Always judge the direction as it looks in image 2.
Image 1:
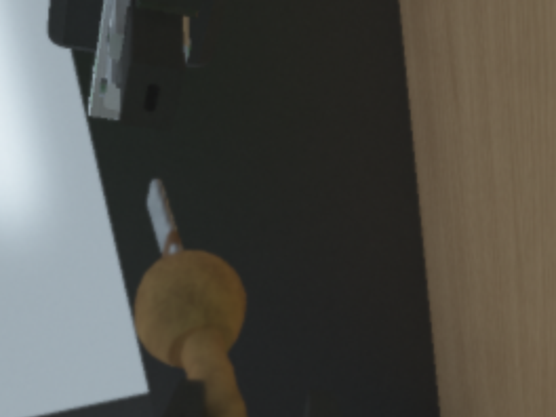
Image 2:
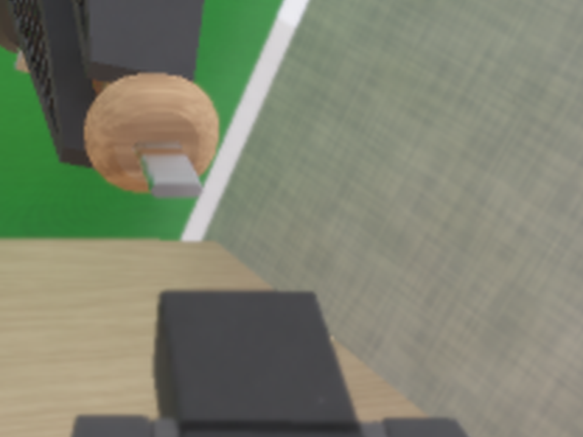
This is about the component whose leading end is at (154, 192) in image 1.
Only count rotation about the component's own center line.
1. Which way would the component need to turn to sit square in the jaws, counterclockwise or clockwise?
clockwise
